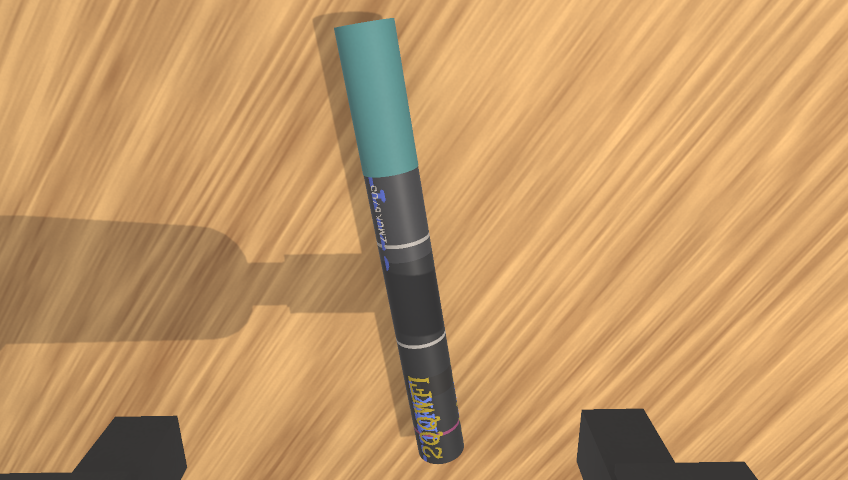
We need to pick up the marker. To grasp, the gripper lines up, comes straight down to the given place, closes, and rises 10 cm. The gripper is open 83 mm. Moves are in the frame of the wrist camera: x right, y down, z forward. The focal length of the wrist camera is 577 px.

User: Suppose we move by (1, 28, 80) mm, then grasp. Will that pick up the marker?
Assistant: Yes
